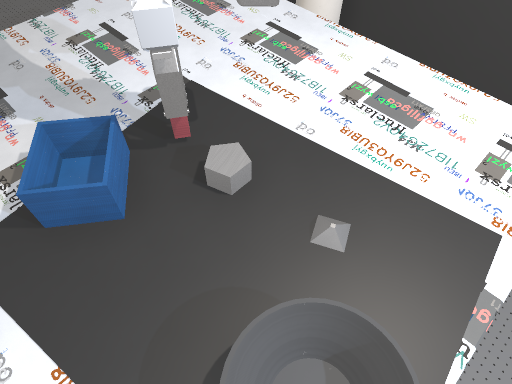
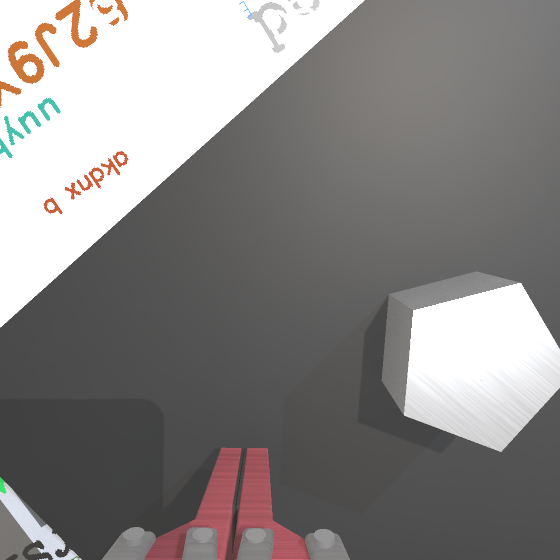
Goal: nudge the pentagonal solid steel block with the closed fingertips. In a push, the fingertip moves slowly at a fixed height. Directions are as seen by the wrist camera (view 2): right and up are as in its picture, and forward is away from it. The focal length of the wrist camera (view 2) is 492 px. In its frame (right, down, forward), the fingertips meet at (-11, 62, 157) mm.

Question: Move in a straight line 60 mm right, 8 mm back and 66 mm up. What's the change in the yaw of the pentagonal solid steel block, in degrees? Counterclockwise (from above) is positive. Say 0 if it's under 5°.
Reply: -31

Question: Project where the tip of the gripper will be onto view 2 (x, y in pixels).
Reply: (441, 267)

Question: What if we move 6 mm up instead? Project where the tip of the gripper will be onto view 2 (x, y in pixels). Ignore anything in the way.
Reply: (244, 455)

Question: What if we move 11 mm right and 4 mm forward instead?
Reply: (277, 469)
